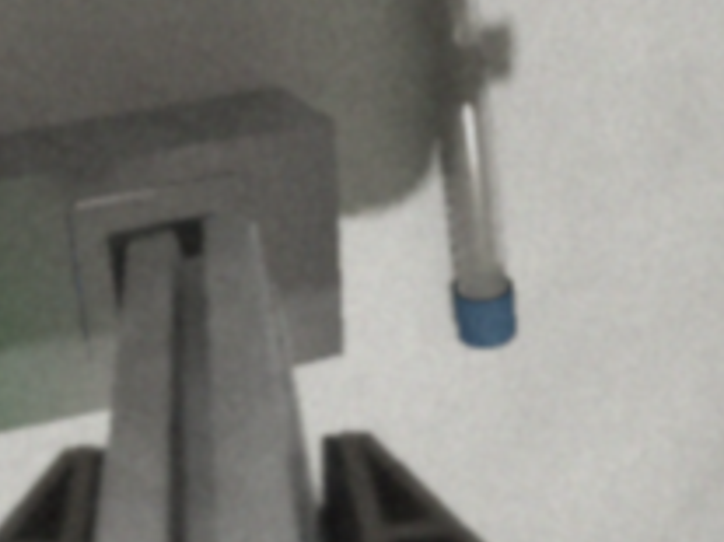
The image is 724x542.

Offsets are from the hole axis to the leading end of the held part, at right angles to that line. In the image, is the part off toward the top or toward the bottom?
Top
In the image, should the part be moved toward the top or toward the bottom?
Bottom
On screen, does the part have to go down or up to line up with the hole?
Down
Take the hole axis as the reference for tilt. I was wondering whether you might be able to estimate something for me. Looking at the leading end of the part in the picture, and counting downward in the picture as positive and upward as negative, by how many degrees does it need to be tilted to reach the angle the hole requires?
+2°
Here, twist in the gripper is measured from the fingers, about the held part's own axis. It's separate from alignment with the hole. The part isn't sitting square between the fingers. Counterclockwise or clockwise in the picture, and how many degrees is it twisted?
Counterclockwise, 15°
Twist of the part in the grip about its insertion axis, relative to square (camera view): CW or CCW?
CCW
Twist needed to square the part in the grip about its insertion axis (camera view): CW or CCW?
CW
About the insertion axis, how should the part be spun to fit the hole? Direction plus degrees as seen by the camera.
CW 13°
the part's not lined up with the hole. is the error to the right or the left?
to the left
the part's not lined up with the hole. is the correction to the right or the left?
to the right
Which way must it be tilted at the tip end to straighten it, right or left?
left
